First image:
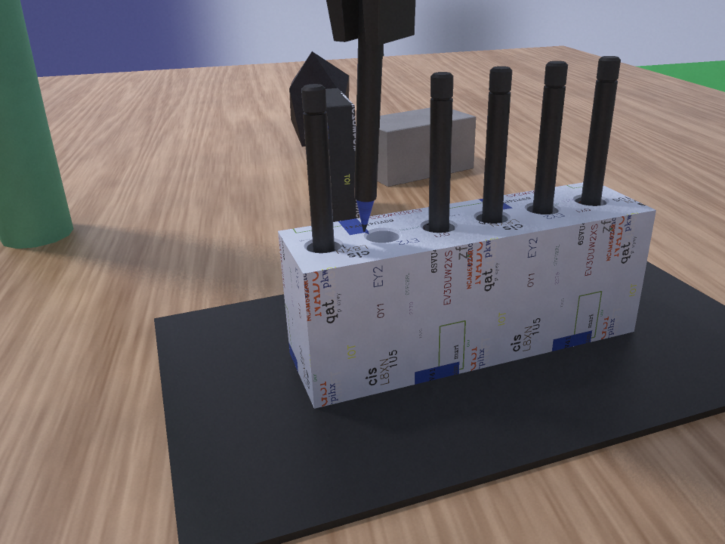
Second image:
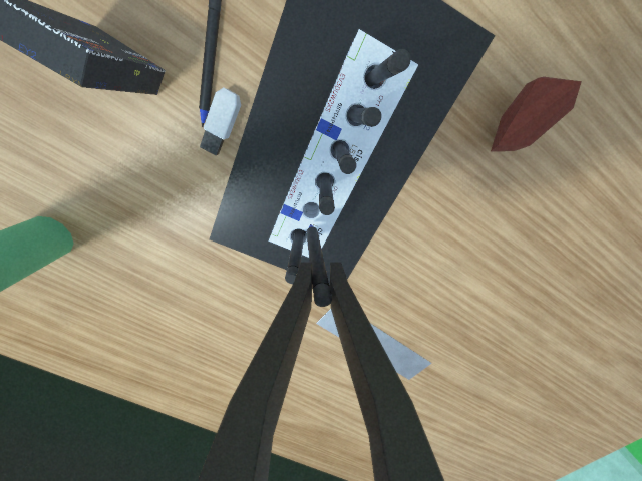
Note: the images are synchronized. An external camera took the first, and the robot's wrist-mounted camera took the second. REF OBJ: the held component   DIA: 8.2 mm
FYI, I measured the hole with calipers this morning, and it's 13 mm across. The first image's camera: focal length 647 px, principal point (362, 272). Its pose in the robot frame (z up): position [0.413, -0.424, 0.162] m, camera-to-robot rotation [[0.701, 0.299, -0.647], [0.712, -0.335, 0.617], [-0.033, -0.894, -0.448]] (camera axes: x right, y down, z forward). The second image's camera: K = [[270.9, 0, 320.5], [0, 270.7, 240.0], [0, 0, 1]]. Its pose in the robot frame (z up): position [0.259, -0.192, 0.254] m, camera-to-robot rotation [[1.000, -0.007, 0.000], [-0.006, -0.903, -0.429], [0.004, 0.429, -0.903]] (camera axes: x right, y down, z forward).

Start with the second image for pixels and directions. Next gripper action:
Swing the held component's tail end 5° left, pivoting on its leading end. Shift the held component 9.4 mm toward the camera. Then guide it straight in.
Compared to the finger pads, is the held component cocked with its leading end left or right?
Left
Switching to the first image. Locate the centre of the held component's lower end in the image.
(364, 231)
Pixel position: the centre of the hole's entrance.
(382, 235)
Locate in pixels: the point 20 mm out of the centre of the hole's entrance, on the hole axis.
(381, 185)
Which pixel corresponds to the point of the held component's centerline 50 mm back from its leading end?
(368, 99)
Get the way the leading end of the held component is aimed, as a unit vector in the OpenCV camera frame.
[-0.03, 0.86, 0.51]
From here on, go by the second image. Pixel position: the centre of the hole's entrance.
(311, 210)
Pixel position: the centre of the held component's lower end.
(310, 224)
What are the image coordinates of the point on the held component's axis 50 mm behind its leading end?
(316, 257)
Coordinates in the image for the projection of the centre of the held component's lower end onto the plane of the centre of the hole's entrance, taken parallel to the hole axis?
(310, 222)
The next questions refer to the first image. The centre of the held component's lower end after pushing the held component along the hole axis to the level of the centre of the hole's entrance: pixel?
(364, 242)
